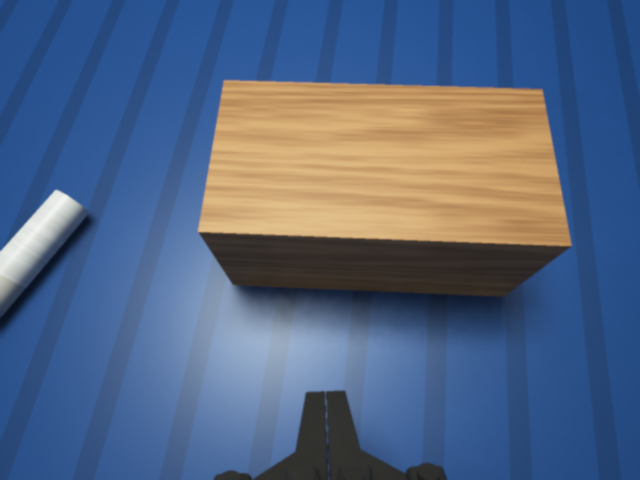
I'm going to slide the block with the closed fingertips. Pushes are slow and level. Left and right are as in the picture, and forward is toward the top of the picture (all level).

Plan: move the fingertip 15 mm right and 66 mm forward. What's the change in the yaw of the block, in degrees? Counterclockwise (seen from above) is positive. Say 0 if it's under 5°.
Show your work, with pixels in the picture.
The push goes from [326, 412] to [369, 202].
In the picture, it goes mostly up.
The center of mass is at [373, 195]. Projected to the push's height, it's at [379, 166].
The push's line passes through the center of mass.
Pushing up, through the center of mass, slides it with almost no turn.
Answer: 0
